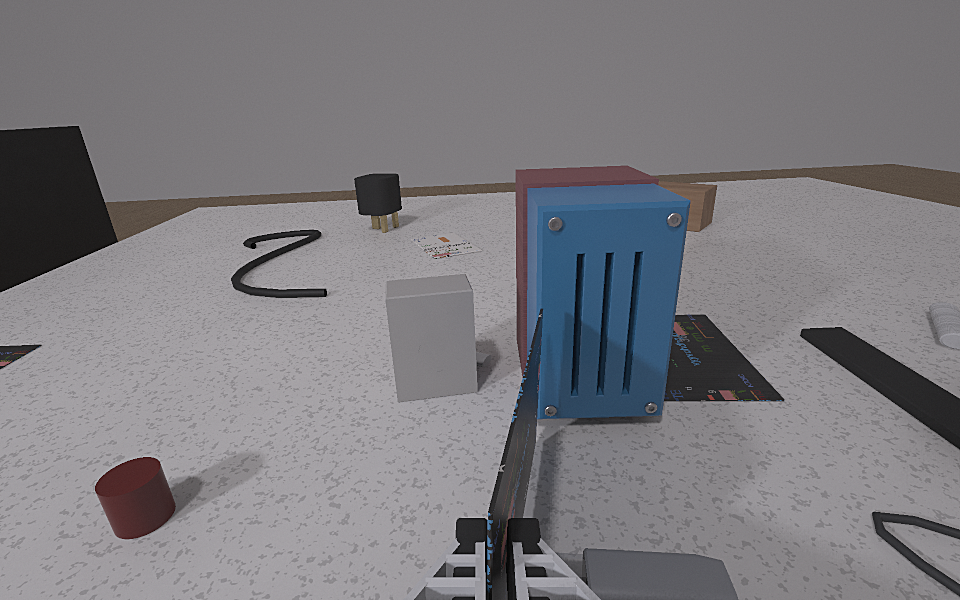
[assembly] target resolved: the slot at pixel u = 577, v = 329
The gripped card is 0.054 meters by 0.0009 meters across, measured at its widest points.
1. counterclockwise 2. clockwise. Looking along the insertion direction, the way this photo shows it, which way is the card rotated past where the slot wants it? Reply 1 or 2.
2
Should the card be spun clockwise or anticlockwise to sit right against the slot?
anticlockwise
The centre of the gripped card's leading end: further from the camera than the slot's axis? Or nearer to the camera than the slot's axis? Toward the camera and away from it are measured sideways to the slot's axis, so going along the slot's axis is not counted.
further
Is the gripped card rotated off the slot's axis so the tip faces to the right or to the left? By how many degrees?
right, 12 degrees
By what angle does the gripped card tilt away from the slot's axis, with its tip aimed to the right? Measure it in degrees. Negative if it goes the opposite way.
12
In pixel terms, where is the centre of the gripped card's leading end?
[538, 379]
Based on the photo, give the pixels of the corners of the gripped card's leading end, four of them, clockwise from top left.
[540, 311], [543, 312], [536, 438], [533, 438]
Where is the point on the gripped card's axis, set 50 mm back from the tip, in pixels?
[517, 482]
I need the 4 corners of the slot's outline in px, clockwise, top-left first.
[577, 254], [585, 254], [577, 396], [571, 396]
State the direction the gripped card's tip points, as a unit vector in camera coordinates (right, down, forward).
[0.22, -0.38, 0.90]
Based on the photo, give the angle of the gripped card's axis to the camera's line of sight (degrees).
32 degrees
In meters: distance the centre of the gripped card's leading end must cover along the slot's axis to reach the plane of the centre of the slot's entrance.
0.0083 m
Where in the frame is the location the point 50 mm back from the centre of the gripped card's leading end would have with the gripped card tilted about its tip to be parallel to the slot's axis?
[560, 486]
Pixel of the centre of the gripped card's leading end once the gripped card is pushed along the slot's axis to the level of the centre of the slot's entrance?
[535, 366]
